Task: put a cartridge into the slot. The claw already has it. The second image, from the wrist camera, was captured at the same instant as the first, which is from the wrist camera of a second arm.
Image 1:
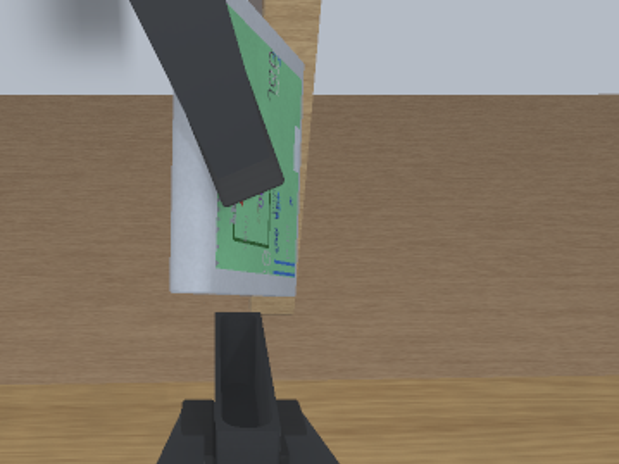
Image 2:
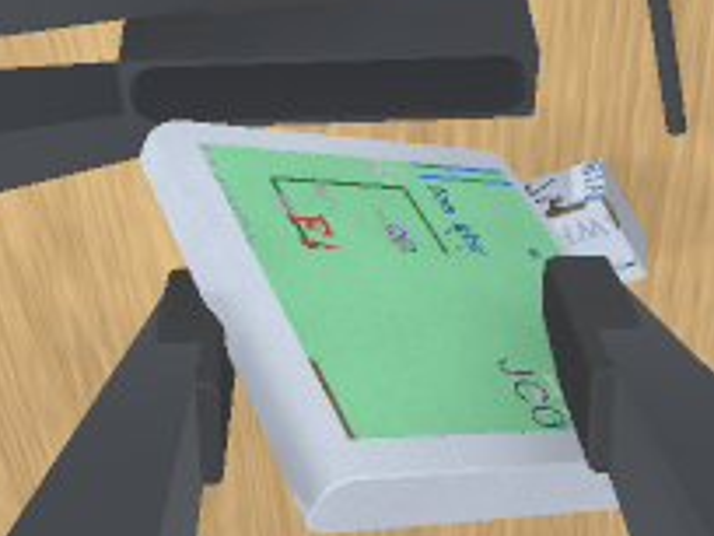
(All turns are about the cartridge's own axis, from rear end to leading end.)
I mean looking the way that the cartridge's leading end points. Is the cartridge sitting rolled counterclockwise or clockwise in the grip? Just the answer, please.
clockwise

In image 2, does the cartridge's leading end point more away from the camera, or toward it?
away
